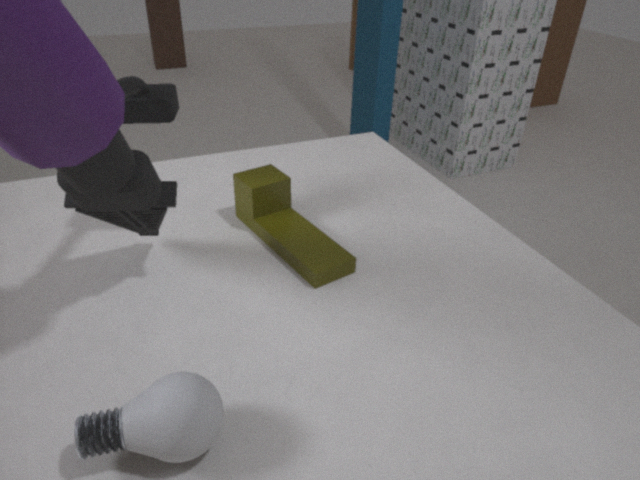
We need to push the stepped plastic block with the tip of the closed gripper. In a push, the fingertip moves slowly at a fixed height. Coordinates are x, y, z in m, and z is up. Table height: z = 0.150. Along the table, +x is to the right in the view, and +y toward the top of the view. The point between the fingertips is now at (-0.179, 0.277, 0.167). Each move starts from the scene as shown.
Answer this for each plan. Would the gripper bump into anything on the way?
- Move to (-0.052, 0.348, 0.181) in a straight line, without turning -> Yes
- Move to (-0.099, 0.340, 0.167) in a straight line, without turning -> Yes
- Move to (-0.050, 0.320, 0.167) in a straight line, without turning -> Yes
